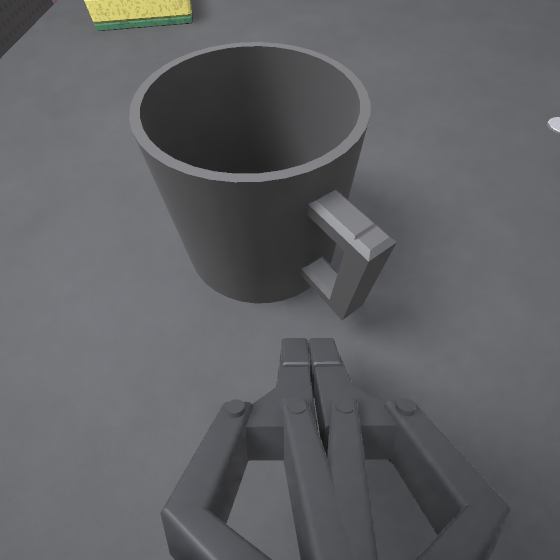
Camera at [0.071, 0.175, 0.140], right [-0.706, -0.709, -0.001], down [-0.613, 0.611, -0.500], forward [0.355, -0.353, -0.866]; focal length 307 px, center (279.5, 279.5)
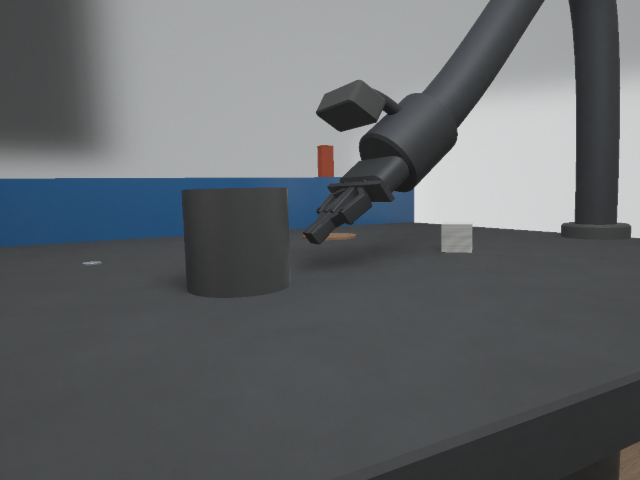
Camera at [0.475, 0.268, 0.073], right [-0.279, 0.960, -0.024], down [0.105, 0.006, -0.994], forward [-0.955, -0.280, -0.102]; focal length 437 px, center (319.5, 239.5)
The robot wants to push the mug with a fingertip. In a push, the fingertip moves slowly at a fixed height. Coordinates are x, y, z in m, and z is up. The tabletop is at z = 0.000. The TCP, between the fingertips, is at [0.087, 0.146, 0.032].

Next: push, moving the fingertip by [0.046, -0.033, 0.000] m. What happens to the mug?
It slides along with almost no turn.
